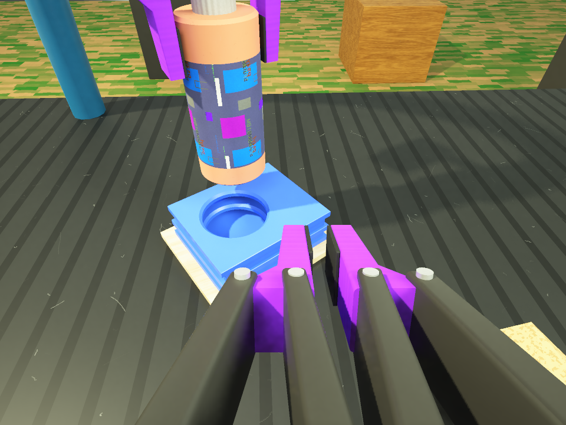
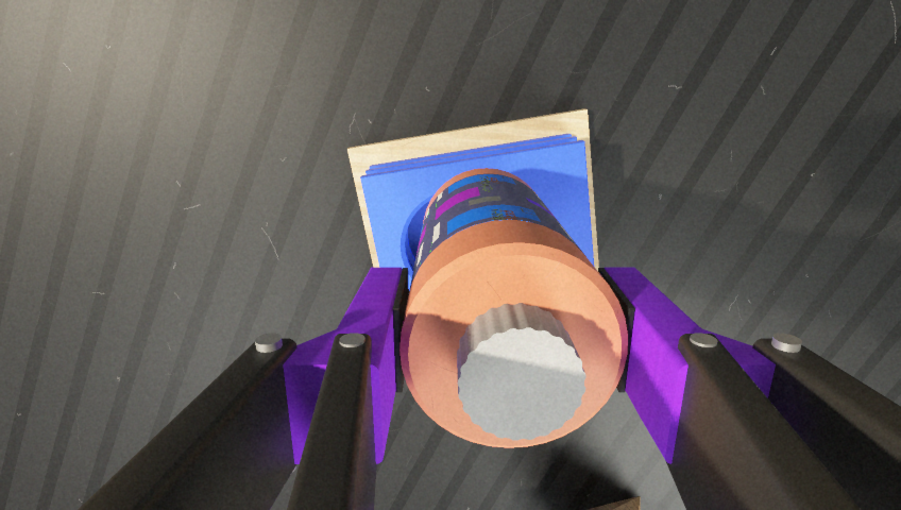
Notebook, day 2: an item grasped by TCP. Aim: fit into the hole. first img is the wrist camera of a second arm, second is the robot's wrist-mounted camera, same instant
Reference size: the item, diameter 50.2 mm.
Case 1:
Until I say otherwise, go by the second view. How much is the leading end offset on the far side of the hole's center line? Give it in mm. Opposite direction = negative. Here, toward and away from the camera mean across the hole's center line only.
-16.3
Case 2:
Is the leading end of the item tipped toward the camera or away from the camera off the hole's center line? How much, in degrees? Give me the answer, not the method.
1° away
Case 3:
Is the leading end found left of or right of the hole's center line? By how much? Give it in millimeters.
11.8 mm right
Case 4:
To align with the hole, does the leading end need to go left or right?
Left
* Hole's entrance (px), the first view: [234, 212]
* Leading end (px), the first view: [233, 167]
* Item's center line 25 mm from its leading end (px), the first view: [230, 139]
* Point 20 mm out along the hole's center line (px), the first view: [232, 193]
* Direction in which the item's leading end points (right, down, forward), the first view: [0.00, 0.74, 0.68]
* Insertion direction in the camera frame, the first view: [-0.01, 0.72, 0.69]
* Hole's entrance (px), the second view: [459, 247]
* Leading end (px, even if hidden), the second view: [484, 228]
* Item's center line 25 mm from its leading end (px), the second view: [488, 245]
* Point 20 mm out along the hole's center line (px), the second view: [460, 261]
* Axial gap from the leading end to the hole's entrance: 29.1 mm
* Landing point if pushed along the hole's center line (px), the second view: [480, 210]
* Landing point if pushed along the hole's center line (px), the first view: [236, 196]
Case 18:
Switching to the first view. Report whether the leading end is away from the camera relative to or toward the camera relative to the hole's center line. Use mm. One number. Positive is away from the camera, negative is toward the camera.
19.9
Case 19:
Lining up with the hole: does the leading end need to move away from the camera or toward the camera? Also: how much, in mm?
19.9 mm toward
